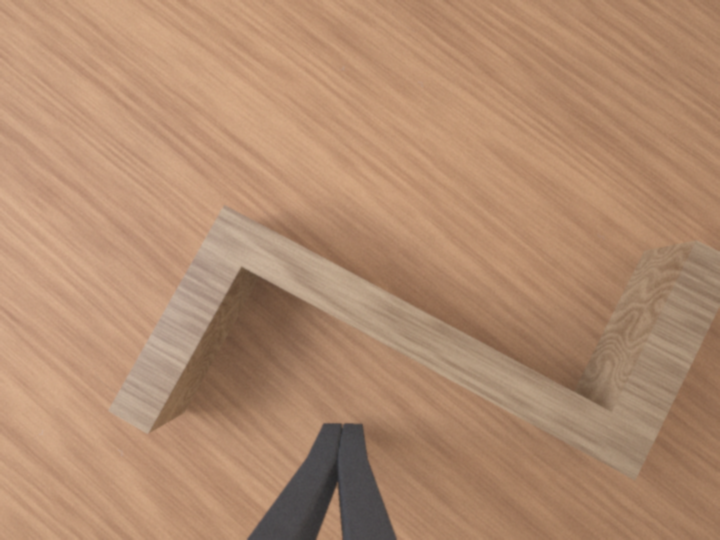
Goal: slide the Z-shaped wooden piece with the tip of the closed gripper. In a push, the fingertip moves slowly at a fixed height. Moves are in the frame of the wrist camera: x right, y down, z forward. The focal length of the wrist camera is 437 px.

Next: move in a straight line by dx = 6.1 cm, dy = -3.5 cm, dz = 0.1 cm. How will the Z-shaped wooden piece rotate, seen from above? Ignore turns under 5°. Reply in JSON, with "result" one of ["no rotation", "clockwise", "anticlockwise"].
{"result": "anticlockwise"}

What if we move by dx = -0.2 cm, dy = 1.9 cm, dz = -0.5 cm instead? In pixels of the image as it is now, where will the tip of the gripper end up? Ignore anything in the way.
(336, 502)
